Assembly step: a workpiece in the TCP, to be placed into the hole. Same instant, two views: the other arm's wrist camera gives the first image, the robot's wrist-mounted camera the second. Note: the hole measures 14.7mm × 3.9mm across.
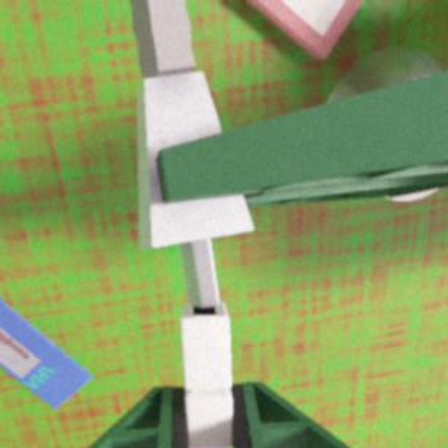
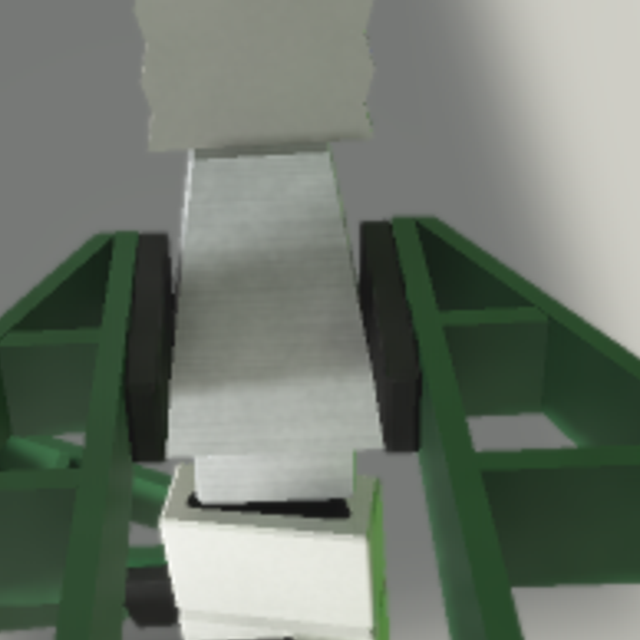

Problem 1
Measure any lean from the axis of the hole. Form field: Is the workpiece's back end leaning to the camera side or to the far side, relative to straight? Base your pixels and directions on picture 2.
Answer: The back end leans 5° to the far side.

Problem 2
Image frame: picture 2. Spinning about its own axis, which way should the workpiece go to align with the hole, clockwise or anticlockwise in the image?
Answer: It should go clockwise.

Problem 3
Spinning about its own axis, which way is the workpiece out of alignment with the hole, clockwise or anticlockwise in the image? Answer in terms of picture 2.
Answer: It's out anticlockwise.

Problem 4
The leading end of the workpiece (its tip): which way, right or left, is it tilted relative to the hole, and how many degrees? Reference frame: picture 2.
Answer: Left, 4°

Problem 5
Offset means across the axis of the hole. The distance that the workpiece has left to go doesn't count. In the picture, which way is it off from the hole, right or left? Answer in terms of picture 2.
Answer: right

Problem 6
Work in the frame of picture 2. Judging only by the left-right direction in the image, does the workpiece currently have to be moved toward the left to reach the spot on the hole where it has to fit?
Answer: Yes

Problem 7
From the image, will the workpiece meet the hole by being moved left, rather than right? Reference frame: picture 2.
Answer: Yes
